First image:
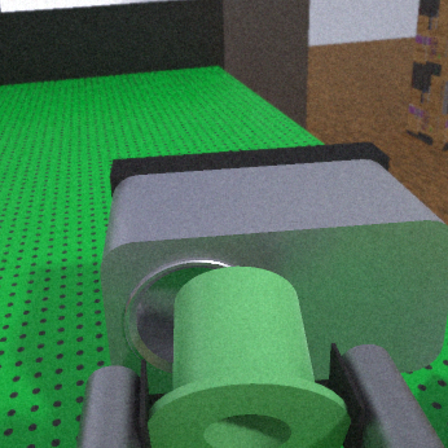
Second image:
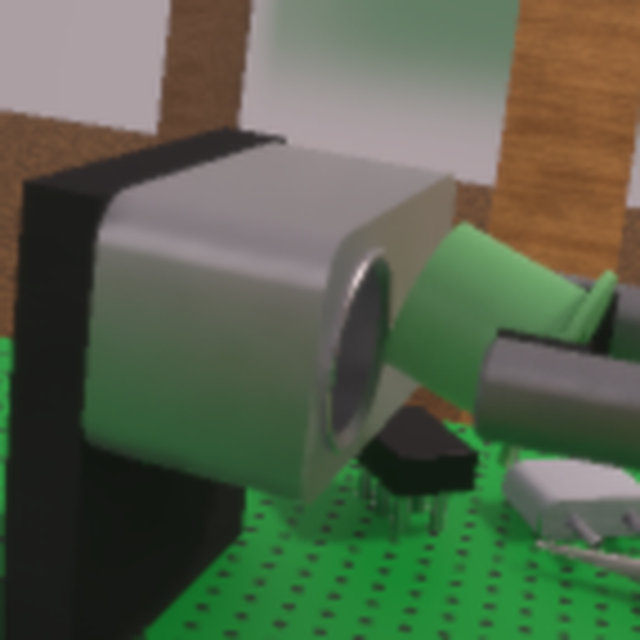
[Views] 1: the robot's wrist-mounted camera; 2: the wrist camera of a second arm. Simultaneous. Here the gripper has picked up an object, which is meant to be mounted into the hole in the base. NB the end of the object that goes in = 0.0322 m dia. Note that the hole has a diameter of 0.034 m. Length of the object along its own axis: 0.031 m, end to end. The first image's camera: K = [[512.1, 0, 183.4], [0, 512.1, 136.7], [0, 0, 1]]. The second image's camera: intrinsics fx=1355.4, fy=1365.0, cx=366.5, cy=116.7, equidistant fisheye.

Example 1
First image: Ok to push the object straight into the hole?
Not yet. Tilt the object's rear end 6° to the right and 18° nearer to the camera, pivoting on its leading end. Shift the object 11 mm to the left and 10 mm further from the camera. Then guide it straight in.
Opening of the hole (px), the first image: (196, 323)
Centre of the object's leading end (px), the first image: (235, 305)
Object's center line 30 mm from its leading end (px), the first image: (246, 427)
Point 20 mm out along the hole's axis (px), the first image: (202, 377)
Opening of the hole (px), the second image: (363, 353)
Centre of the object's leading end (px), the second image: (426, 293)
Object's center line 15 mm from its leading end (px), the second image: (490, 331)
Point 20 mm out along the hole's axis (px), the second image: (462, 373)
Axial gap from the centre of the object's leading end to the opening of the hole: 9 mm
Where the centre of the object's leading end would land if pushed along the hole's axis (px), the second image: (385, 285)
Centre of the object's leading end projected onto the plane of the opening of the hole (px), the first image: (231, 286)

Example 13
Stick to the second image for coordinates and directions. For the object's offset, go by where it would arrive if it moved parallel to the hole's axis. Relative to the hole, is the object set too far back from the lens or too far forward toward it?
Too far back from the lens, 6 mm.
